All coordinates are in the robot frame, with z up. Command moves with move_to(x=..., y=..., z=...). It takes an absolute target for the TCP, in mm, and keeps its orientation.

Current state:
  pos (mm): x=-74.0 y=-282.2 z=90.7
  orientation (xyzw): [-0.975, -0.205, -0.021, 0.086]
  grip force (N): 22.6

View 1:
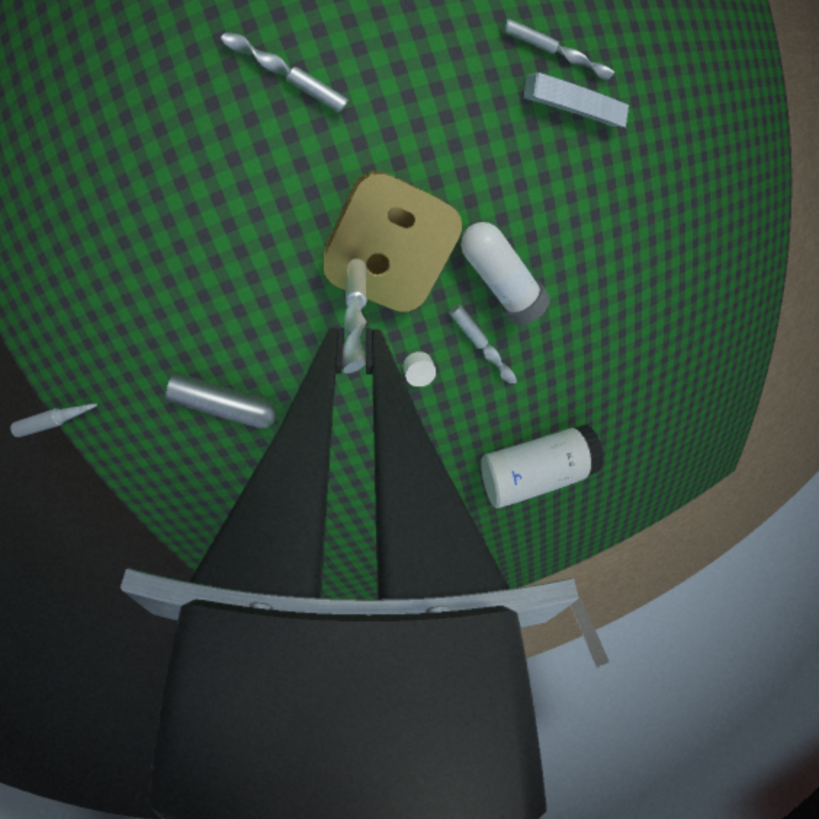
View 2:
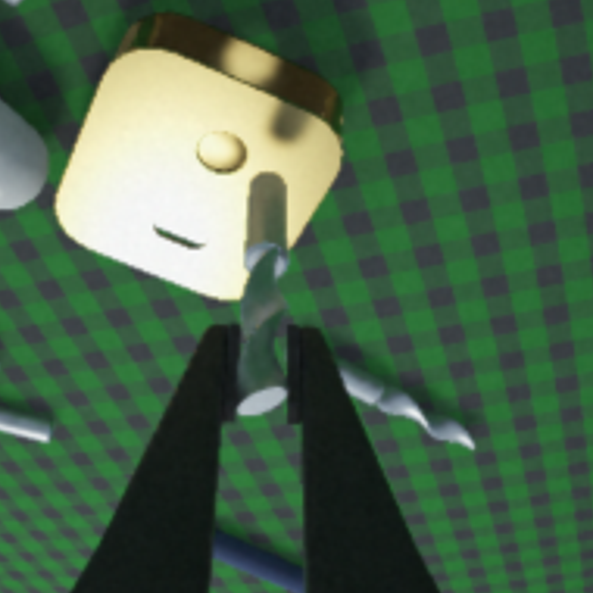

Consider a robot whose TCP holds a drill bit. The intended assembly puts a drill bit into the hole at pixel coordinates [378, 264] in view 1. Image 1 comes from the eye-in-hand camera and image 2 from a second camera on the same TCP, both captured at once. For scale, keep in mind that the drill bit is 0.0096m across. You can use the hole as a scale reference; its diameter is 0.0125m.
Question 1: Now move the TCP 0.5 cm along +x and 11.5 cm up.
move_to(x=-69.0, y=-282.2, z=205.7)
